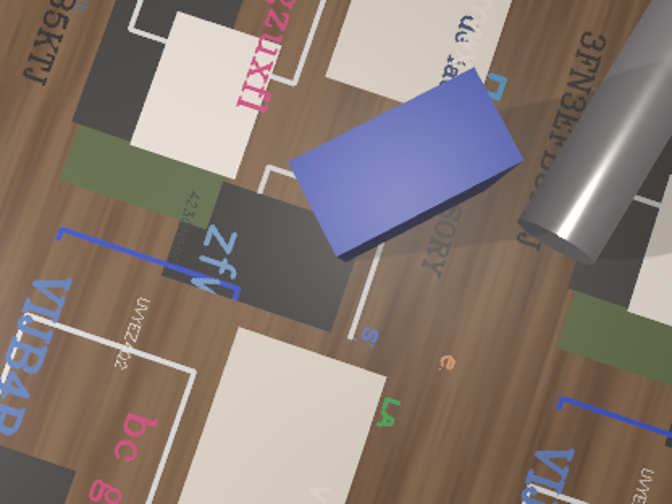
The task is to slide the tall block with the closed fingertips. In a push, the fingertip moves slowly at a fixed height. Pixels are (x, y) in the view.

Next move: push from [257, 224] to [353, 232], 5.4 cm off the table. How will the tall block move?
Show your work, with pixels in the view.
In the view, it goes mostly right.
The center of mass is at [401, 178]. Projected to the push's height, it's at [403, 169].
The push's line passes below the center of mass.
Pushing right, below the center of mass, turns it counterclockwise.
Answer: It slides, and turns counterclockwise by about 15° (seen from above).
